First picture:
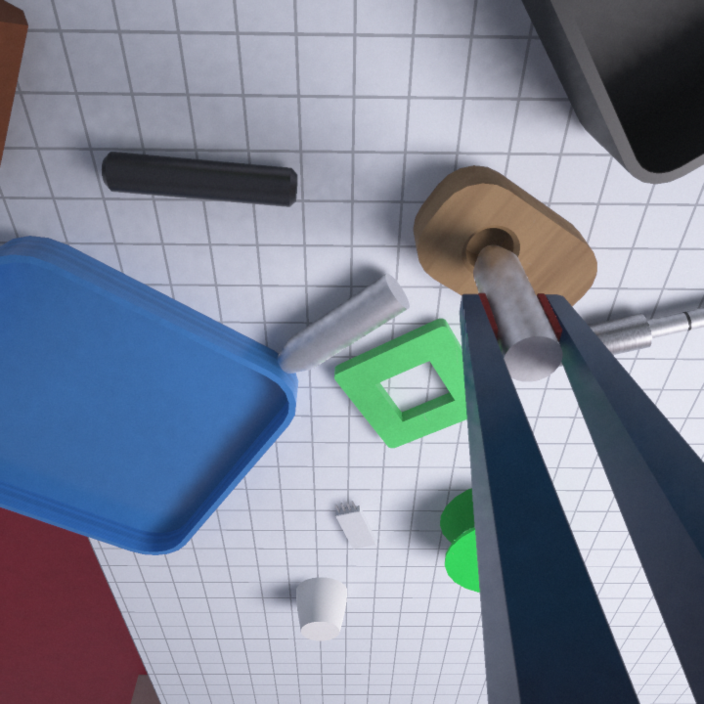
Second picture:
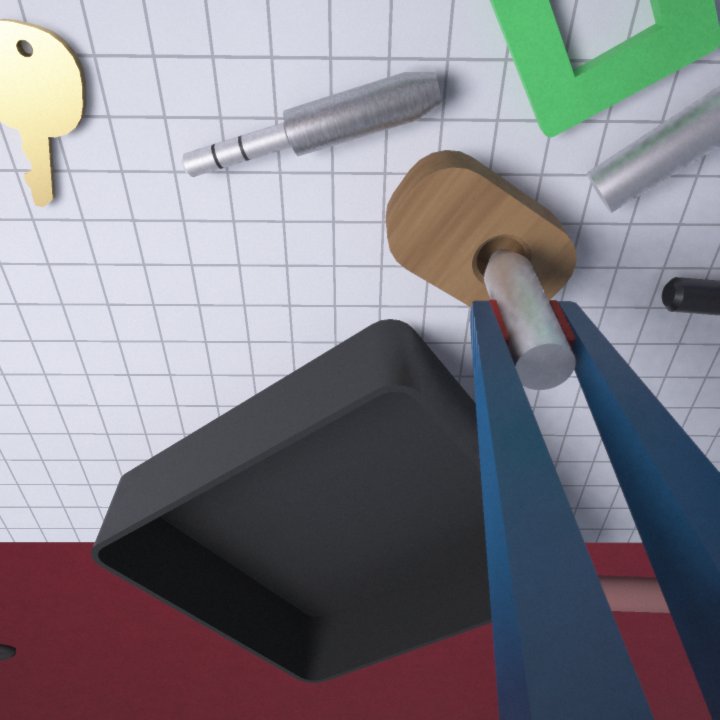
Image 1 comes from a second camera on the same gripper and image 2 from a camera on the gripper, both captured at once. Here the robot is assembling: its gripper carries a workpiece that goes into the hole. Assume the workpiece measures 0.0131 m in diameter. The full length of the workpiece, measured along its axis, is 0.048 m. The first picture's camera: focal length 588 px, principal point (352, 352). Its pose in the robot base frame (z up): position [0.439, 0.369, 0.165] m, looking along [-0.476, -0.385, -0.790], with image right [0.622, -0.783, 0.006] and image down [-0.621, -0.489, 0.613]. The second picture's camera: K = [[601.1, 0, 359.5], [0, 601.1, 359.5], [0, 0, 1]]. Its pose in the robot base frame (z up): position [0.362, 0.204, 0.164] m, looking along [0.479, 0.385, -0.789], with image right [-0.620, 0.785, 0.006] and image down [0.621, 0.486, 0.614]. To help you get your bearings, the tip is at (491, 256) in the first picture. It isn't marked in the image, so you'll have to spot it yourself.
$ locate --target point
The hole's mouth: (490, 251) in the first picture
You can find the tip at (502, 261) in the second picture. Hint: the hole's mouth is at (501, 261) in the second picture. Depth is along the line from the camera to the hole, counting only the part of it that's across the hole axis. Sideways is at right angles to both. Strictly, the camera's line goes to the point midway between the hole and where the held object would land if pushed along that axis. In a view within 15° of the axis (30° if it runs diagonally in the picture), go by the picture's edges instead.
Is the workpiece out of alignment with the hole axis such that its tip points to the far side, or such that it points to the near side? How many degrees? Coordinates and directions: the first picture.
0°
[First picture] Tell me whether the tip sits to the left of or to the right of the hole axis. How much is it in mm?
0 mm
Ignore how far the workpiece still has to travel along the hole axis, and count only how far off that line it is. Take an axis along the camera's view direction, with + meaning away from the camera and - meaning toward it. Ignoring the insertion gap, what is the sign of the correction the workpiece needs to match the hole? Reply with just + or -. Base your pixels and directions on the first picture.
-
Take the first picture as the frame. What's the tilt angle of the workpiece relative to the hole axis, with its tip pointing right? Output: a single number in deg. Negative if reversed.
0
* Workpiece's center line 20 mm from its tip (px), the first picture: (506, 293)
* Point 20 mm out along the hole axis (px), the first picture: (505, 288)
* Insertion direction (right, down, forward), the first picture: [-0.01, -0.61, 0.79]
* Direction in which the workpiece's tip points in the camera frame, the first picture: [-0.01, -0.61, 0.79]
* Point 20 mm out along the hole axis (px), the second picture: (516, 299)
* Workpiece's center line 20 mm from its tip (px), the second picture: (518, 299)
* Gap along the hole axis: 1 mm
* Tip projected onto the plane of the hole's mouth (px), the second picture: (501, 258)
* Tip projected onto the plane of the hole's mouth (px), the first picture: (490, 254)
